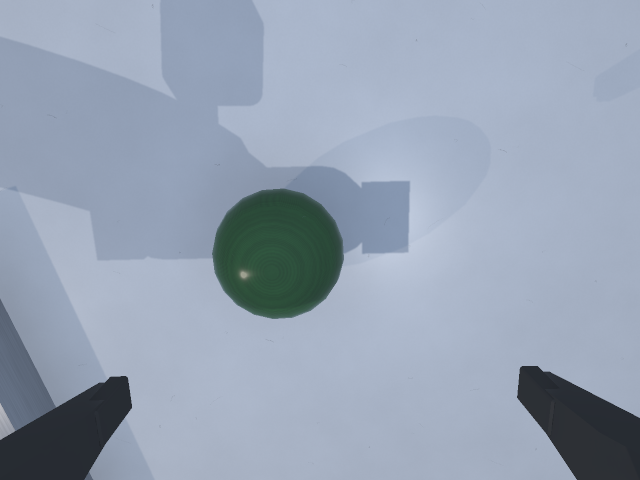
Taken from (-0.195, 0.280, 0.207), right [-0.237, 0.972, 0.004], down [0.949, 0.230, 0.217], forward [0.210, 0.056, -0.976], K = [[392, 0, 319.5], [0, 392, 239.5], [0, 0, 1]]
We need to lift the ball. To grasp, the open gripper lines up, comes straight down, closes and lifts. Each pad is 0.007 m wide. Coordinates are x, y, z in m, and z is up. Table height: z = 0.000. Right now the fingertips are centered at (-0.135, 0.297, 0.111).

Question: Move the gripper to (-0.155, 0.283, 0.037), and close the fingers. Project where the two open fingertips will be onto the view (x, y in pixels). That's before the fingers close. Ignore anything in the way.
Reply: (182, 247) and (421, 241)

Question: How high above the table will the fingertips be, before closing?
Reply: 0.037 m

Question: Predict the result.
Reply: It's held firmly, and lifts cleanly.
